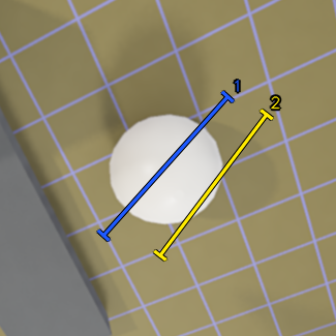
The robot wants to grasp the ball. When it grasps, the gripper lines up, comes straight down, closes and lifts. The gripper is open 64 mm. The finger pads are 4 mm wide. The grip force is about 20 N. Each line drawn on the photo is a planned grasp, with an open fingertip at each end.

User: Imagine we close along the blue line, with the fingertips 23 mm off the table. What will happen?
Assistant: It's held firmly, and lifts cleanly.
